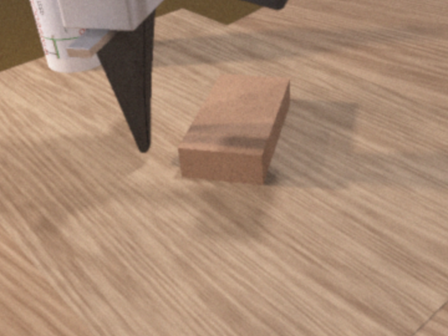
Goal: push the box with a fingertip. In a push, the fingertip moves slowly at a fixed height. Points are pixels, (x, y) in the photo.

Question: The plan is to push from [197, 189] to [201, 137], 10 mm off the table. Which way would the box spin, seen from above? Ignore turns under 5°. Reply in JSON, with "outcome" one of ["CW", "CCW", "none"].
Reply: {"outcome": "CW"}
